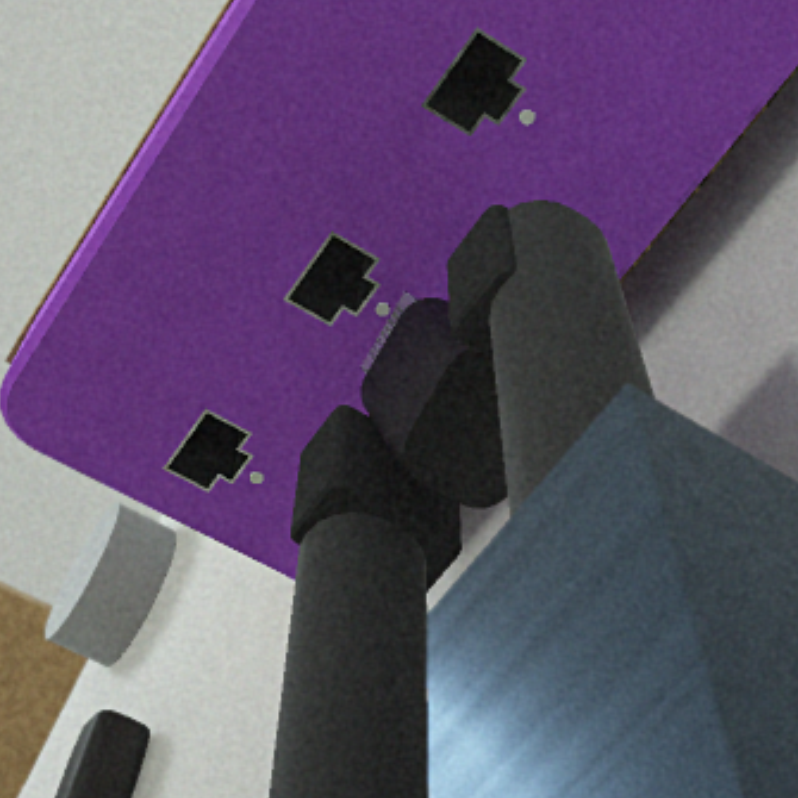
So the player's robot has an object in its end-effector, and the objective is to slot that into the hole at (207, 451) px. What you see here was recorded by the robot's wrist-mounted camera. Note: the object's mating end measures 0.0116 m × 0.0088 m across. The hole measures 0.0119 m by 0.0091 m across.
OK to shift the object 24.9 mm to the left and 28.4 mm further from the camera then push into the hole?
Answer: Not yet. Tilt the object's rear end 10 deg to the left and 20 deg further from the camera, pivoting on its tip. Then make that move, and slide it straight in.
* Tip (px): [403, 339]
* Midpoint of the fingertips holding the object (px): [452, 369]
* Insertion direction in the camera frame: [0.00, -0.40, 0.92]
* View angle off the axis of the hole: 38 deg
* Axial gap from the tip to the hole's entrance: 8.0 mm
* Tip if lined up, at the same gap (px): [198, 486]
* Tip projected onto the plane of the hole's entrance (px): [403, 308]
